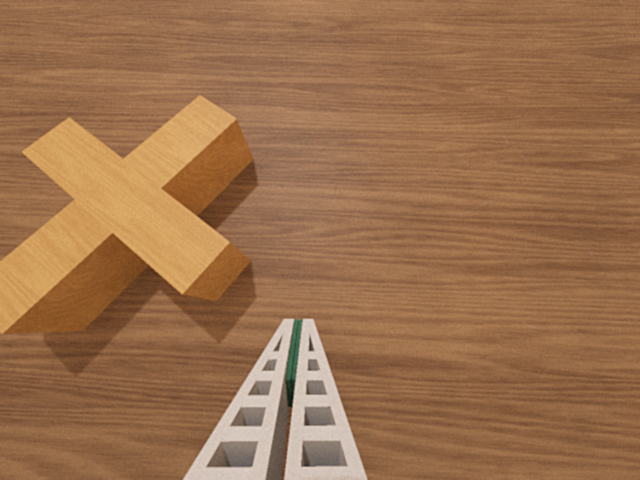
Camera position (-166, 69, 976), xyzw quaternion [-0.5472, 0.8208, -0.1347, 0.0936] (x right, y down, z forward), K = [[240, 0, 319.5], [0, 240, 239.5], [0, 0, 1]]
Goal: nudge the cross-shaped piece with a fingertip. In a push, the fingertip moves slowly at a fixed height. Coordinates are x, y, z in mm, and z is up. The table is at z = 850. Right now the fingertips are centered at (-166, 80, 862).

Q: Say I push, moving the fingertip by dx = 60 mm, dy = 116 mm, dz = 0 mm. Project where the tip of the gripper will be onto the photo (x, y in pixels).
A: (18, 306)

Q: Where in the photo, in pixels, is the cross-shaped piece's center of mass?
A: (143, 209)

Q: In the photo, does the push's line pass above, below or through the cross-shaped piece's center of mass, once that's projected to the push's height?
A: Below it

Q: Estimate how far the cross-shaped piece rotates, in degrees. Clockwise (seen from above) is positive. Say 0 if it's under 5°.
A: 21

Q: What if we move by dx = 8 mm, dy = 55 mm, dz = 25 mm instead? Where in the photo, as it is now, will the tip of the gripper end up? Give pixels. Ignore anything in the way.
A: (125, 379)

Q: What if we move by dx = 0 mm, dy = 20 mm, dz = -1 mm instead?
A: (255, 350)

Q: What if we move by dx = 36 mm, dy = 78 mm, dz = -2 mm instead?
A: (113, 324)

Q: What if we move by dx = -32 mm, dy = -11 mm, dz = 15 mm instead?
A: (357, 409)
